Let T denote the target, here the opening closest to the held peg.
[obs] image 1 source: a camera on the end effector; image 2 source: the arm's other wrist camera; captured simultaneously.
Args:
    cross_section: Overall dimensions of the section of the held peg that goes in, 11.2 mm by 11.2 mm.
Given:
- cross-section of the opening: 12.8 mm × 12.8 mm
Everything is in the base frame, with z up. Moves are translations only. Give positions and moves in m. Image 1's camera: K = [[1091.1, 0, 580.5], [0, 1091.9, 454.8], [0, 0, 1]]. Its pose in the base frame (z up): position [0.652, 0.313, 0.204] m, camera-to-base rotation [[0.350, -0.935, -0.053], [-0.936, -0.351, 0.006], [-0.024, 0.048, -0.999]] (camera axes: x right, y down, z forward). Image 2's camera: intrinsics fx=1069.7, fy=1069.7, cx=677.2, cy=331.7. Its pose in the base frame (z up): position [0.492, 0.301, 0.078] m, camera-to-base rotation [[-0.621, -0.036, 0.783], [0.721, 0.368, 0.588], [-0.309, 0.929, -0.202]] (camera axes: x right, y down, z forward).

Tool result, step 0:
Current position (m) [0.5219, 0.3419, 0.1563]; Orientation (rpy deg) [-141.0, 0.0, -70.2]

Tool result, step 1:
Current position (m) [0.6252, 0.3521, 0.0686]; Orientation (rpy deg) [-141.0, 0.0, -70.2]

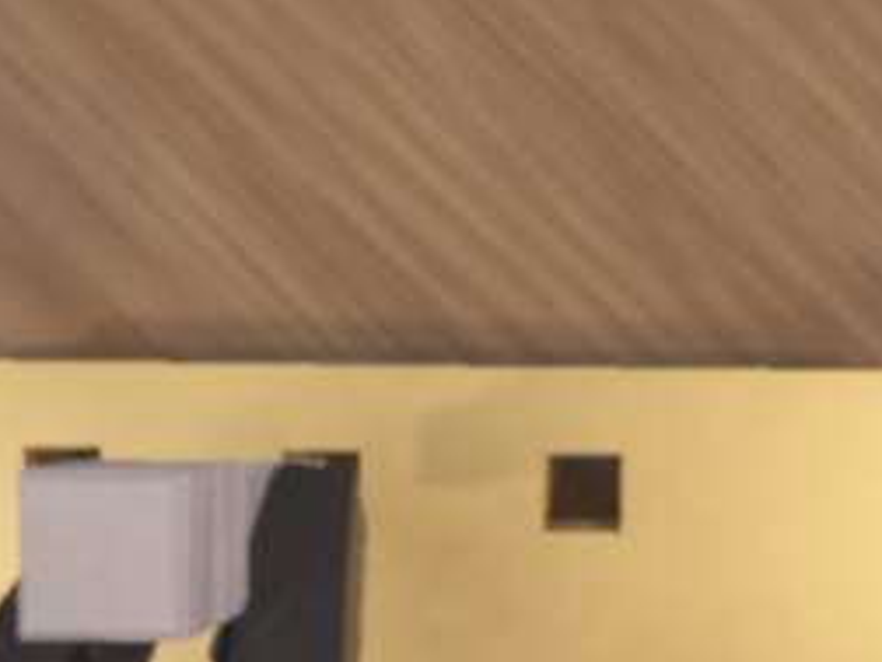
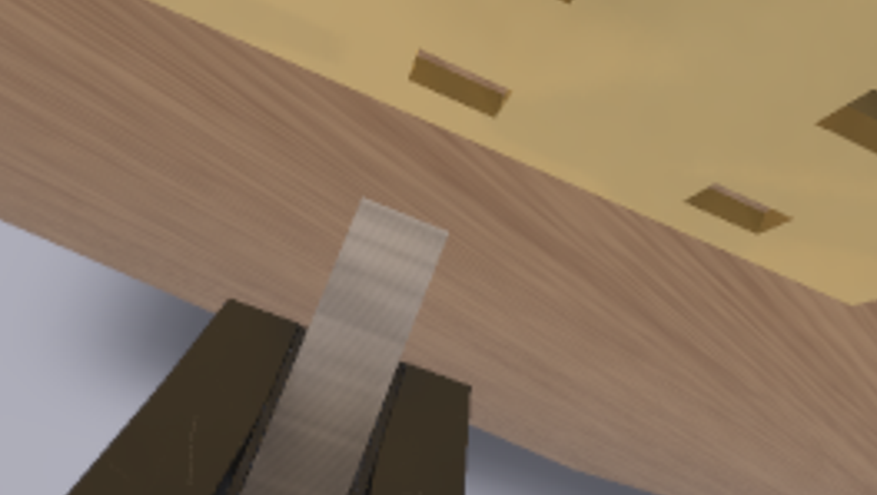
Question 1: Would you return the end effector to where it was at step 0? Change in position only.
[-0.1033, -0.0102, 0.0877]
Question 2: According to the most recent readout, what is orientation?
[-141.0, 0.0, -70.2]
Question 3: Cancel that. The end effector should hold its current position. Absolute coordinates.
[0.6252, 0.3521, 0.0686]
